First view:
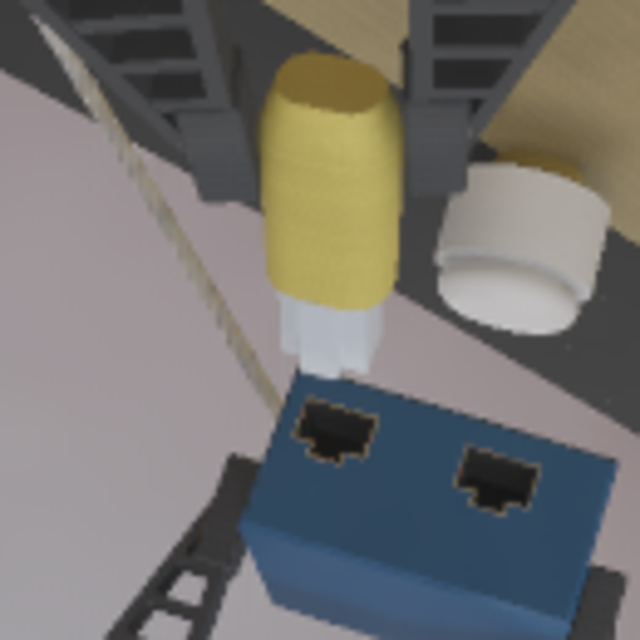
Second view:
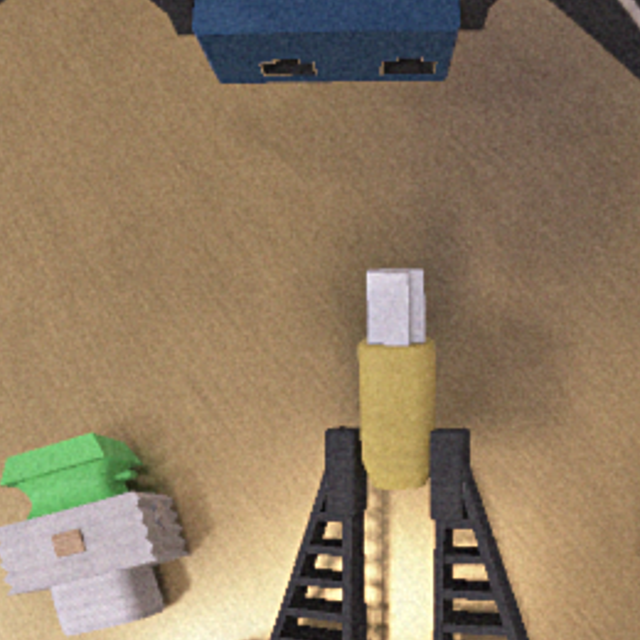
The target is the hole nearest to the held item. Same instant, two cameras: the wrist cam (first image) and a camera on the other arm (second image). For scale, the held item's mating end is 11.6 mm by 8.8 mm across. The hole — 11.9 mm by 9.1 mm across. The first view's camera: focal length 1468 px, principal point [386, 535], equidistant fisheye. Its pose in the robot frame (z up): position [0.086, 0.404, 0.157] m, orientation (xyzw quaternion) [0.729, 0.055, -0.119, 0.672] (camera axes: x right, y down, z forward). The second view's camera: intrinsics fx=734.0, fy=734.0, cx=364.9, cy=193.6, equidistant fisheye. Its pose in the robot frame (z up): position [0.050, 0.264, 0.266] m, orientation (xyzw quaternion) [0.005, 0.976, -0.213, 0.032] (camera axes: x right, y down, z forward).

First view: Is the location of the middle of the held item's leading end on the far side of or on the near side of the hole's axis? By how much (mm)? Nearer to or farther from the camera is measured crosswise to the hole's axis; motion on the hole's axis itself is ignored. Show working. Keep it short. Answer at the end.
The first view: leading end at [331, 344], hole at [335, 427]
The second view: leading end at [394, 270], hole at [408, 67]
Let g be the gap along the axis, d the offset away from the first view's camera, and s the offset to the right in the first view
s ≈ 1.4 mm
In the first view it looks 11.0 mm out along the axis: 0.35 g + 0.94 d - 0.01 s = 11.0
In the second view it looks 41.6 mm out along the axis: 0.92 g + 0.36 d + 0.16 s = 41.6
Solving: g = 47.3 mm, d = -5.9 mm
=> 5.9 mm to the near side

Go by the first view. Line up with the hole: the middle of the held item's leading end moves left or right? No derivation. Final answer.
Left

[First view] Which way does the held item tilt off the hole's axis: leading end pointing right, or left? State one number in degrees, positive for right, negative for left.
-5

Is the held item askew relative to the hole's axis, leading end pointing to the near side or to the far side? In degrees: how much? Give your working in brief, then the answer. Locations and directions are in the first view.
If it were straight, the held item would be seen about 24° from end-on
It's seen about 37° from end-on
Its back end leans 37 - 24 = 13° to the far side, so its leading end points to the near side
=> 13° to the near side
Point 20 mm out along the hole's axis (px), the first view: [327, 381]
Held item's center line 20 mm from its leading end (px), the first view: [331, 246]
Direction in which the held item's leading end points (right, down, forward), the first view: [-0.03, 0.49, 0.87]
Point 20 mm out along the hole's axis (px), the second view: [410, 150]
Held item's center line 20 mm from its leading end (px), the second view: [397, 363]
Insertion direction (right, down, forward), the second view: [-0.01, -0.97, 0.23]
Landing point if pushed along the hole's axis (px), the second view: [390, 59]
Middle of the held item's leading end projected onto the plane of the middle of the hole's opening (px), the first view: [350, 460]
